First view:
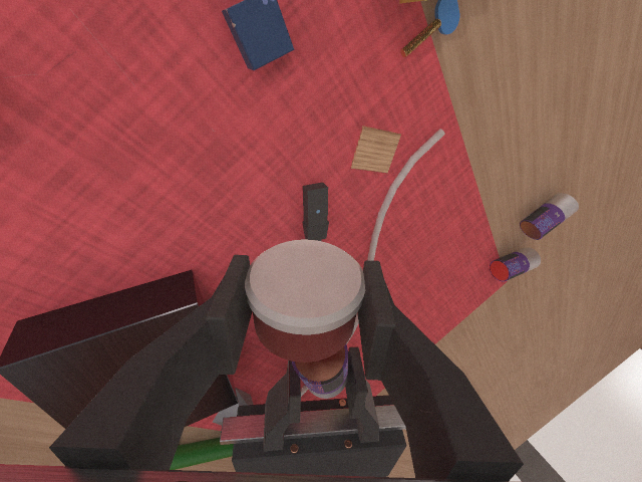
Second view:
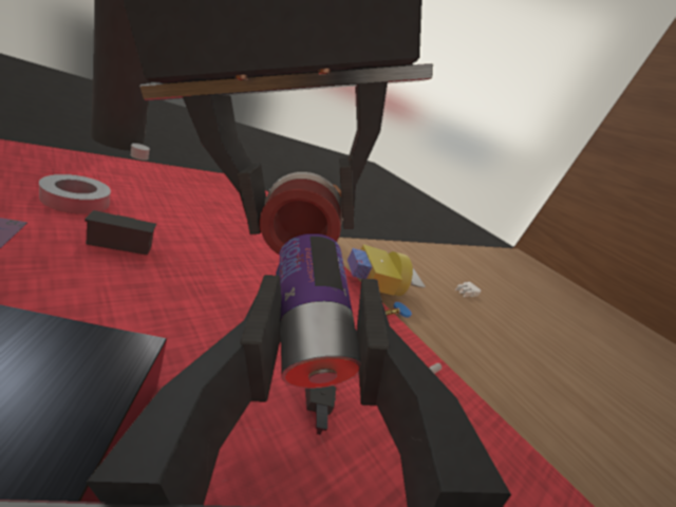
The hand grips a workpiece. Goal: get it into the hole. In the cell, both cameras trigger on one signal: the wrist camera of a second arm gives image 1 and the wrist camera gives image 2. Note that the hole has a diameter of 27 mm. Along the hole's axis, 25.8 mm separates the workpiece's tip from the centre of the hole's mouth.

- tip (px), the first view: [319, 353]
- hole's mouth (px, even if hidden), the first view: [304, 316]
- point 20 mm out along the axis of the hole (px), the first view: [303, 346]
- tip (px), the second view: [310, 255]
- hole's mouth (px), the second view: [300, 228]
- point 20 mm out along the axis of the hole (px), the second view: [295, 248]
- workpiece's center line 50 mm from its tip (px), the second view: [322, 374]
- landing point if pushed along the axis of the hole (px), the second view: [314, 228]
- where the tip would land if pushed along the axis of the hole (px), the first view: [322, 316]
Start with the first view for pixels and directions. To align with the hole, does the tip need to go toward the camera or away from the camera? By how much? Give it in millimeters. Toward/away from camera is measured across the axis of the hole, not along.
toward, 1 mm
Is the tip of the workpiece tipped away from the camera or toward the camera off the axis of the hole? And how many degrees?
toward, 19 degrees
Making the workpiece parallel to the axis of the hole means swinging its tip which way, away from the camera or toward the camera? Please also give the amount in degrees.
away, 19 degrees
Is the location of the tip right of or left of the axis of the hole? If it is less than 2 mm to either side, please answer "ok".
right
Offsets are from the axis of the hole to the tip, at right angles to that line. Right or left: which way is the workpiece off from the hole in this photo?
It's off to the right.
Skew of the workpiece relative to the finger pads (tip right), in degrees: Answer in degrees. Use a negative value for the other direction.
-9
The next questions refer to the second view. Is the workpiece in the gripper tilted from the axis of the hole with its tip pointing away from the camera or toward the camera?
toward
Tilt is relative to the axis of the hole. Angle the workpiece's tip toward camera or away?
away
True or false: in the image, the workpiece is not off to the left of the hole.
True
